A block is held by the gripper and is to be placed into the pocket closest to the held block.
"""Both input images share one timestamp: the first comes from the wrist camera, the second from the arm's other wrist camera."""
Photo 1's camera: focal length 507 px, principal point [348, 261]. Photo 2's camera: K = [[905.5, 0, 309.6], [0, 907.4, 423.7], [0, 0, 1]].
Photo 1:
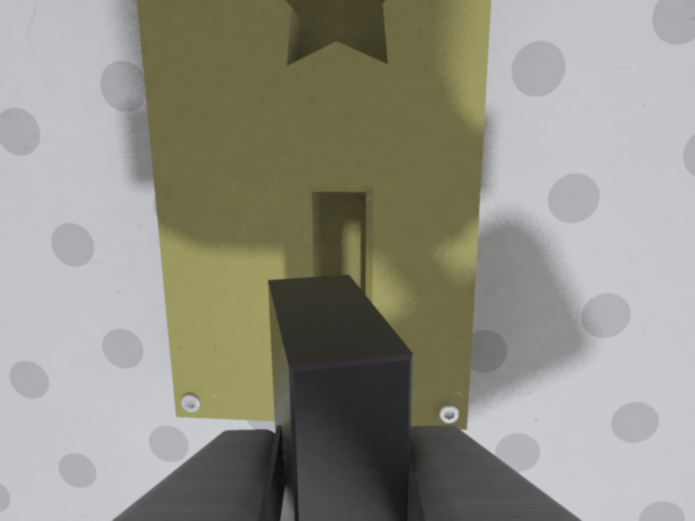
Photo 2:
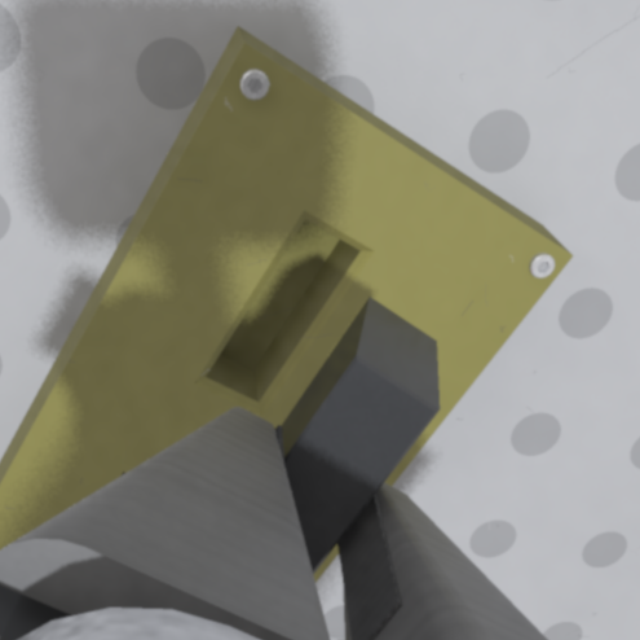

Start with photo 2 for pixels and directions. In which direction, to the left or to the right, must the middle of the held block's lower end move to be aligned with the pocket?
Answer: left

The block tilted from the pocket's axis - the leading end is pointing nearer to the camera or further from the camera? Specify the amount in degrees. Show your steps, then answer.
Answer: Leading end at [332, 417]
30 mm back along its center line: [313, 494]
If it were straight, that would be at [364, 525]
The difference has a component of 36.9 px nearer to the camera
At about 5.42 px/mm, that's 36.9 / 5.42 = 6.8 mm
Its tail end leans asin(6.8 / 30) = 13° that way, so its leading end points further from the camera
Final answer: 13° further

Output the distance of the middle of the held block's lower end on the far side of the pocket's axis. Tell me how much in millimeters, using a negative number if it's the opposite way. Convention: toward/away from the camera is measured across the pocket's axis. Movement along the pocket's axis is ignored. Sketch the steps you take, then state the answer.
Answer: Photo 2: leading end at [332, 417], pocket at [281, 319]
Photo 1: leading end at [311, 394], pocket at [338, 273]
Let g be the gap along the axis, d the offset away from photo 2's camera, and s the offset to the right in photo 2
s ≈ 4.8 mm
In photo 2 it looks 18.5 mm out along the axis: 0.44 g + 0.9 d - 0.02 s = 18.5
In photo 1 it looks 21.4 mm out along the axis: 0.28 g - 0.37 d + 0.89 s = 21.4
Solving: g = 53.8 mm, d = -5.6 mm
Final answer: -5.6

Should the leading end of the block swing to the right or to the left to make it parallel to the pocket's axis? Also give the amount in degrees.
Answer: 11° left
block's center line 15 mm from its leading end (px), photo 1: [327, 444]
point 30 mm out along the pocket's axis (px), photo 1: [324, 309]
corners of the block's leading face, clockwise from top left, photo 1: [270, 281], [345, 276], [347, 491], [280, 501]
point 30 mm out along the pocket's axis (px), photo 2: [297, 384]
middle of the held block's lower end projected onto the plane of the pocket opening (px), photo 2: [296, 290]
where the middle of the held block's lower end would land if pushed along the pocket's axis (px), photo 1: [342, 299]
